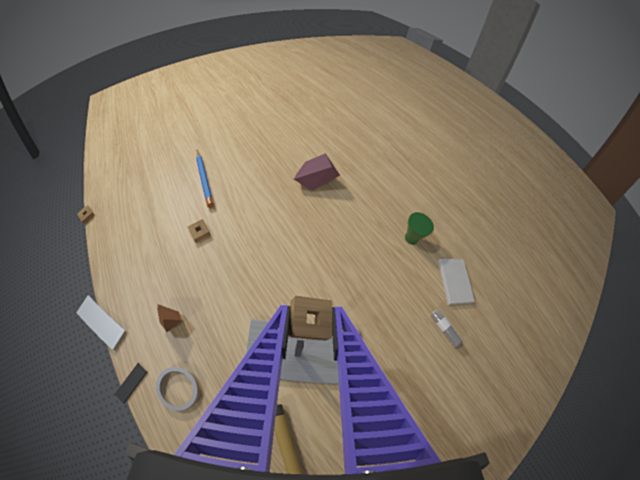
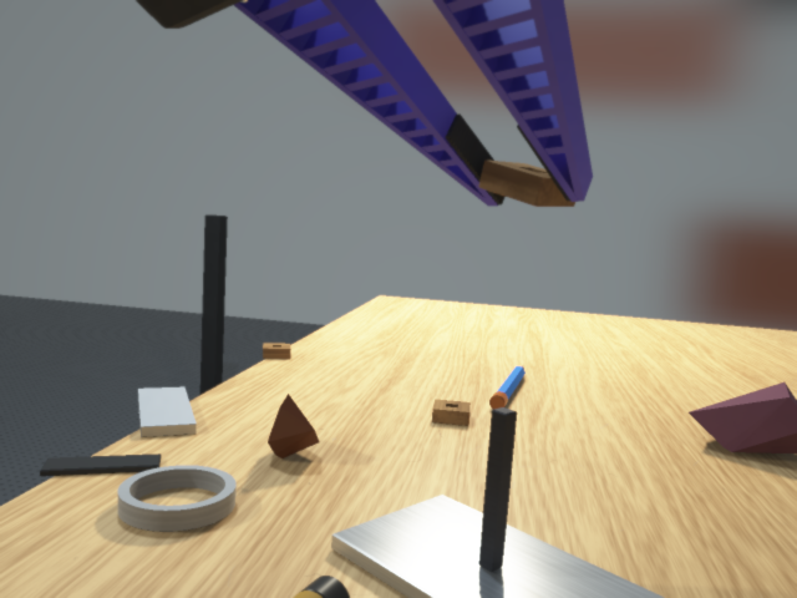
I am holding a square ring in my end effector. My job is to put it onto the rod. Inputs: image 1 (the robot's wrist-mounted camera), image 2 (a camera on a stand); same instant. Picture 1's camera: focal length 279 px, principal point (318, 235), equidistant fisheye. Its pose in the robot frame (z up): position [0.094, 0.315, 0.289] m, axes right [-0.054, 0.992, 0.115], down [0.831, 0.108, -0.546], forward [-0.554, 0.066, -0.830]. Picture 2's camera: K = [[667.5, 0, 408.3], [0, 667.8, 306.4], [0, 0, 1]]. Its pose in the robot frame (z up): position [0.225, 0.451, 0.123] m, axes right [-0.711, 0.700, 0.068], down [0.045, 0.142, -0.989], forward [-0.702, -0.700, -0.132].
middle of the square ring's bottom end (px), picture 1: (308, 320)
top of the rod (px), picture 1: (300, 343)
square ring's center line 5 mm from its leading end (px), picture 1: (311, 318)
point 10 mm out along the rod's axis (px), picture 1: (301, 341)
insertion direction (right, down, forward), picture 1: [-0.11, 0.55, 0.83]
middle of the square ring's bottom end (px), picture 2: (526, 197)
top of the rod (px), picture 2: (504, 410)
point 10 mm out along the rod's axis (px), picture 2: (507, 380)
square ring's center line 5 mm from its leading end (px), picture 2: (530, 181)
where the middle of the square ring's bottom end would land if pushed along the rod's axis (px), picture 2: (507, 410)
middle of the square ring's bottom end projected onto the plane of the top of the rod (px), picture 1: (301, 343)
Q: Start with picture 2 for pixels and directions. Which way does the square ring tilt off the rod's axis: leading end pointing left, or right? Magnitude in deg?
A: left, 9°
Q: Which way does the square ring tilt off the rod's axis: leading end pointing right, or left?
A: left
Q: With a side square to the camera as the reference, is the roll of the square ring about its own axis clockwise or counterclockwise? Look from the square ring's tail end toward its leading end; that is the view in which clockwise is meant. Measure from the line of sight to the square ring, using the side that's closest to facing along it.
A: clockwise
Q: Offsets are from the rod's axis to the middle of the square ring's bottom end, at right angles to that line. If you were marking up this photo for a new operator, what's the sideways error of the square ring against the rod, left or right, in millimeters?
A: Right, 0.9 mm
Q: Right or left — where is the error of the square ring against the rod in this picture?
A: Right
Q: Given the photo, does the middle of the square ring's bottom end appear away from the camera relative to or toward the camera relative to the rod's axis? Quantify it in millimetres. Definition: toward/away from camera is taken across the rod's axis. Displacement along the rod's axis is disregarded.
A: toward, 0.2 mm
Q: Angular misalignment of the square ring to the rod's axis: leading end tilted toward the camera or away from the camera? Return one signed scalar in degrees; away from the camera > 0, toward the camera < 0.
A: +10
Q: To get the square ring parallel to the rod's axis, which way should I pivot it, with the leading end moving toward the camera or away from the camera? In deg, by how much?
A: toward, 10°
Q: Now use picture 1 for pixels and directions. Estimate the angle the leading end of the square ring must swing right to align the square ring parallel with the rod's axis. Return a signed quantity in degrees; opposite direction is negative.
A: +13
